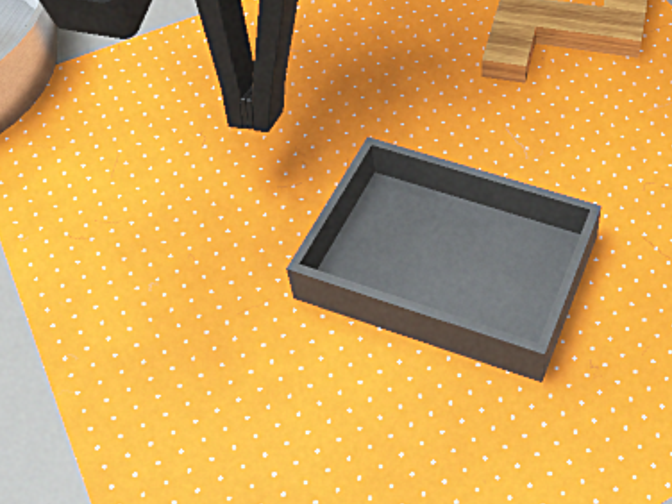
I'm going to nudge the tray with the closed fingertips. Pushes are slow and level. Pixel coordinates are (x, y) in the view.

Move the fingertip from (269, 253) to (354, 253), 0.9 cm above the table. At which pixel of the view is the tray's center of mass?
(449, 256)

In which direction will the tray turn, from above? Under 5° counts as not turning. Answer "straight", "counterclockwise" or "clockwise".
straight
